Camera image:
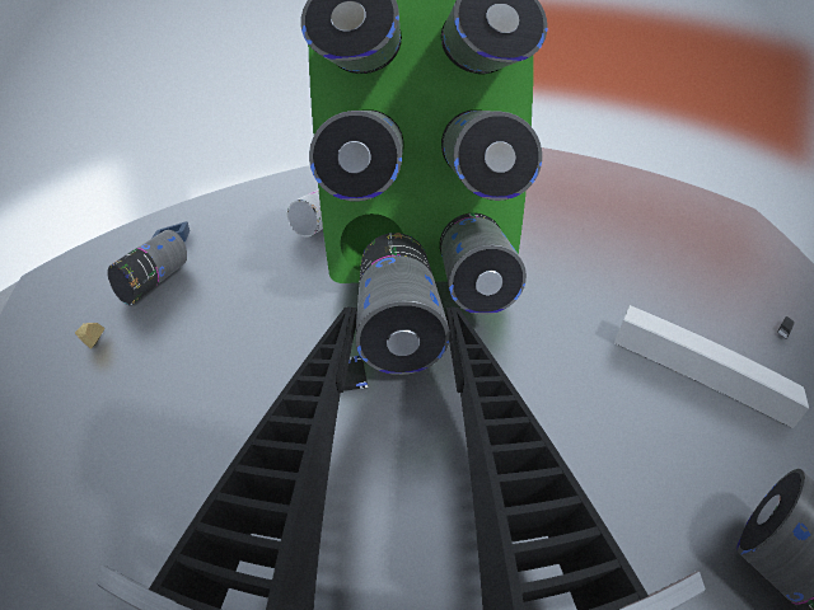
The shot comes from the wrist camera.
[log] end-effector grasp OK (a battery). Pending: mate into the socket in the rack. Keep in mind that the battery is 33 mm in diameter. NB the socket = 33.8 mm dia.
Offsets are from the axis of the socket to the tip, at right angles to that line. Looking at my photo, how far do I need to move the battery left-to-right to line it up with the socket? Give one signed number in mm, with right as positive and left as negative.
-12.1 mm
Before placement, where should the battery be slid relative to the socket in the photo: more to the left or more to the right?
It should be slid more to the left.
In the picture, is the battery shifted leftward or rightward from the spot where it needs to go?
It's shifted rightward.
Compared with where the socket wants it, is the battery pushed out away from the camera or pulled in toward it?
Pushed out
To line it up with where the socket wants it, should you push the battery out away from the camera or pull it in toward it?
Pull in
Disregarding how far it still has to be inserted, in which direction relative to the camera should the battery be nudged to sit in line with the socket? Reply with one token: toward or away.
toward
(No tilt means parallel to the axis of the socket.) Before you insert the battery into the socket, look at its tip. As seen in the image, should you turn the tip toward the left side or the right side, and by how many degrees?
The right side, 4 degrees
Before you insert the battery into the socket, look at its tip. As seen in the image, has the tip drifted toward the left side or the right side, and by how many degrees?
The left side, 4 degrees
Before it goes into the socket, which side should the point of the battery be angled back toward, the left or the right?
It should be angled back toward the right.
